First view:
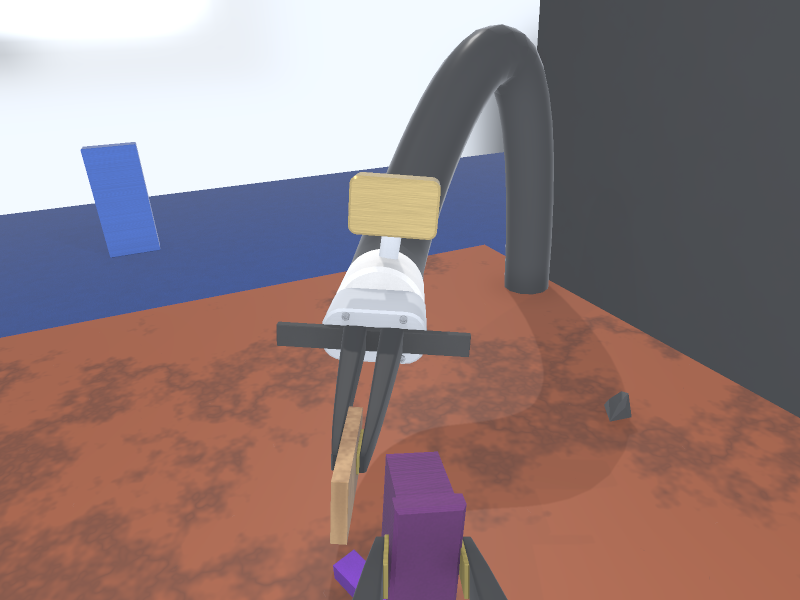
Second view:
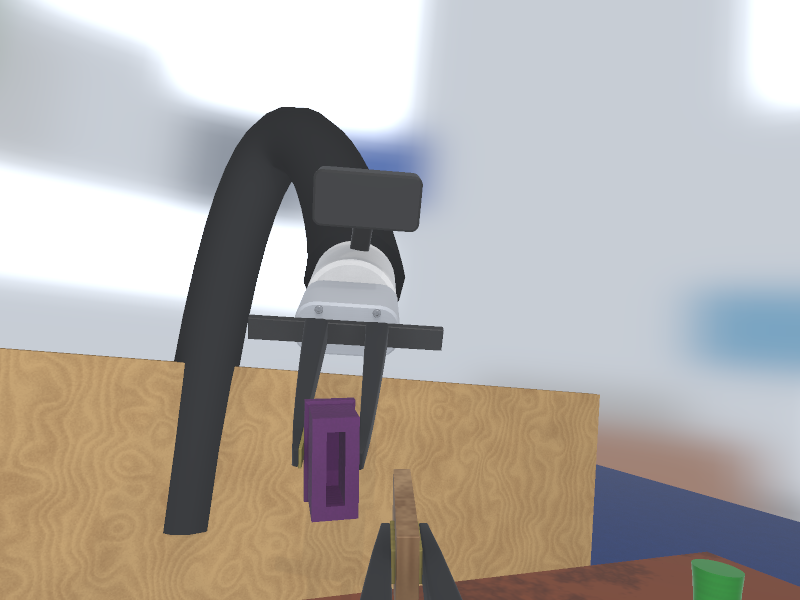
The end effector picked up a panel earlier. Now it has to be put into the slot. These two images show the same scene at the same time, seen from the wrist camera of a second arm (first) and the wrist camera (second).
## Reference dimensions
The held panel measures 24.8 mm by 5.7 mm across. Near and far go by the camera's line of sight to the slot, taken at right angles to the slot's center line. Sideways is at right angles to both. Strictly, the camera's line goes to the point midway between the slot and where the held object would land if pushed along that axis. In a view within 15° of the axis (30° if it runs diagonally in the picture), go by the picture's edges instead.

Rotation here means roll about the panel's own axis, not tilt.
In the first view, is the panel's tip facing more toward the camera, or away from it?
toward

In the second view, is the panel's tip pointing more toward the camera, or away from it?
away

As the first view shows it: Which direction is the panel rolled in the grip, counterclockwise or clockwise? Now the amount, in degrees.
0°
